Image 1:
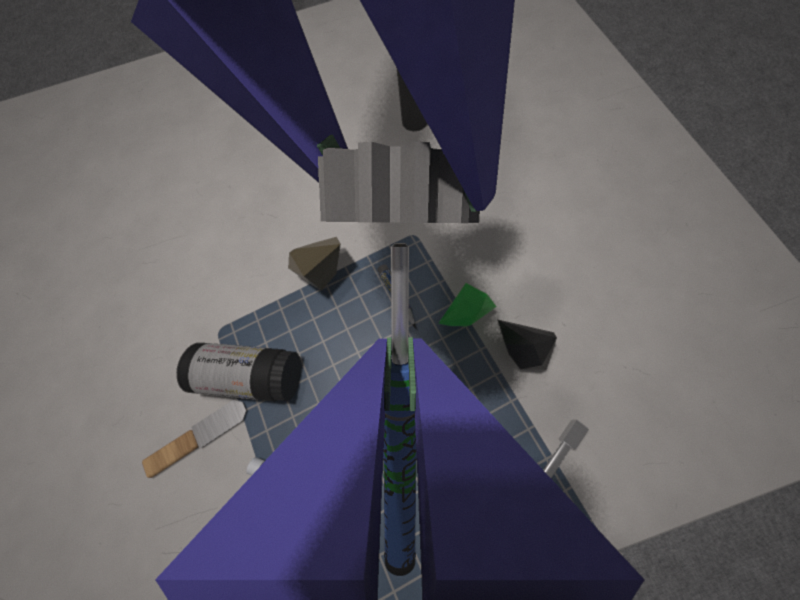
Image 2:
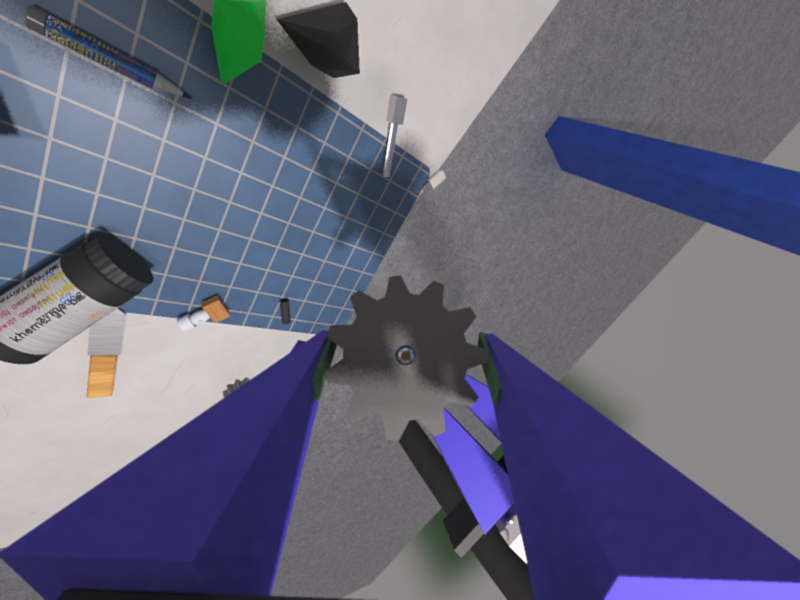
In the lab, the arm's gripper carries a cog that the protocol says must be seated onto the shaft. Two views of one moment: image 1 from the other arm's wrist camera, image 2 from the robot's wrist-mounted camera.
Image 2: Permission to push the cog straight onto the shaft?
Yes. It's lined up and straight, so slide it straight on.
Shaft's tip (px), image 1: (400, 243)
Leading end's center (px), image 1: (399, 222)
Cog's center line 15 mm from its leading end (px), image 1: (400, 171)
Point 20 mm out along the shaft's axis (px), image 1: (400, 177)
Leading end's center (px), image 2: (405, 355)
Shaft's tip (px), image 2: (405, 355)
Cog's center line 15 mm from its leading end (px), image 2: (405, 355)
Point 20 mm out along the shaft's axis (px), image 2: (404, 354)
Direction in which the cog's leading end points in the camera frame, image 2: [0.02, 0.17, 0.98]
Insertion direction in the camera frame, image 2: [0.03, 0.17, 0.98]
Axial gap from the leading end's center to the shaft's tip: 7 mm
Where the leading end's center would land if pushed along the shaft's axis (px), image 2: (405, 355)
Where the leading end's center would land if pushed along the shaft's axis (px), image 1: (399, 243)
